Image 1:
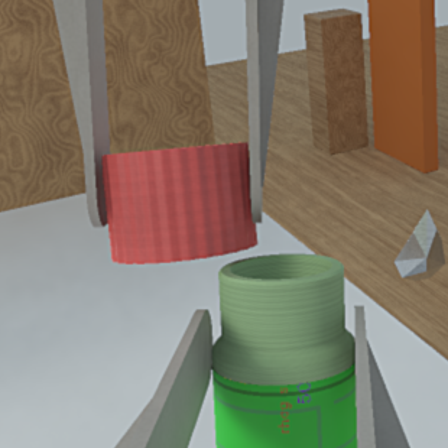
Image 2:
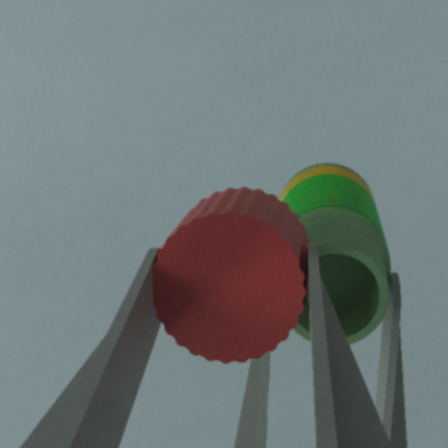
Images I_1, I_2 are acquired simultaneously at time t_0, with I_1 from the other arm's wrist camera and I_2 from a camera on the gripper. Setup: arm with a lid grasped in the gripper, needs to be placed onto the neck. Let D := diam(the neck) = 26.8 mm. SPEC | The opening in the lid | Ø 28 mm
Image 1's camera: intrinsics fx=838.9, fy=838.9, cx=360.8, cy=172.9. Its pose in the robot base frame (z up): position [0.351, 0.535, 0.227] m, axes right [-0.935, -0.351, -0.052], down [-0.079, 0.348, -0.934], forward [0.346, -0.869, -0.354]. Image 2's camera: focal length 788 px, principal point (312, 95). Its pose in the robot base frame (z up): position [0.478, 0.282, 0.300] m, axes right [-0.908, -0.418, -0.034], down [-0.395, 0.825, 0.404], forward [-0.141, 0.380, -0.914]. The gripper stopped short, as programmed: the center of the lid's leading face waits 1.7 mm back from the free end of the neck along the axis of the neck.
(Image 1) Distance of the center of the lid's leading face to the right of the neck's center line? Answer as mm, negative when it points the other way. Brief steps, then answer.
Leading end at (186, 251), neck at (281, 266)
Gap along the axis ≈ 1.7 mm
Pushed straight on, it lands at (186, 258)
Its miss has a component of 94.3 px to the left
Scale that way ≈ 4.6 px/mm
Offset = 94.3 / 4.6 = 20.5 mm
So: -20.5

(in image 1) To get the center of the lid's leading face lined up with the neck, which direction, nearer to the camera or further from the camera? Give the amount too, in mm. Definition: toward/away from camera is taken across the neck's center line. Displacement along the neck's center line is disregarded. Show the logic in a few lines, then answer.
Image 1: leading end at (186, 251), neck at (281, 266)
Image 2: leading end at (242, 254), neck at (334, 296)
Let g be the gap along the axis, d the offset away from image 1's camera, and s the offset to the right in image 1
s ≈ -20.5 mm
In image 1 it looks 4.5 mm out along the axis: 0.97 g + 0.23 d + 0.01 s = 4.5
In image 2 it looks -11.5 mm out along the axis: 0.42 g - 0.91 d - 0.01 s = -11.5
Solving: g = 1.6 mm, d = 13.6 mm
So: 13.6 mm nearer

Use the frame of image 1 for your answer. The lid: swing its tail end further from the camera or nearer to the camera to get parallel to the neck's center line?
nearer

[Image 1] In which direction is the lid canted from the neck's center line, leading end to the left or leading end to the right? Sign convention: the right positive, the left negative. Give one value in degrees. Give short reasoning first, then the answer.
Leading end at (186, 251)
20 mm back along its center line: (177, 163)
If it were straight, that would be at (181, 163)
The difference has a component of 4.8 px to the left
At about 4.57 px/mm, that's 4.8 / 4.57 = 1.1 mm
Its tail end leans asin(1.1 / 20) = 3° that way, so its leading end points to the right
So: +3

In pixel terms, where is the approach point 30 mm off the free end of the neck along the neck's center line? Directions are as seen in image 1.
(276, 126)

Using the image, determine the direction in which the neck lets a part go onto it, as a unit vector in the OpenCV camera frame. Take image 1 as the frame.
[0.02, 0.99, 0.12]

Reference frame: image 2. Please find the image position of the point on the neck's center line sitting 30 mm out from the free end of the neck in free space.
(339, 360)

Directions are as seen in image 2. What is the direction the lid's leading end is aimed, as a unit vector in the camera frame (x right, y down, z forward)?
[0.05, -0.11, 0.99]

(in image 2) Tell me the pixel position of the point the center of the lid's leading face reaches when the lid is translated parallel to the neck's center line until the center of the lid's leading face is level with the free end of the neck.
(243, 251)
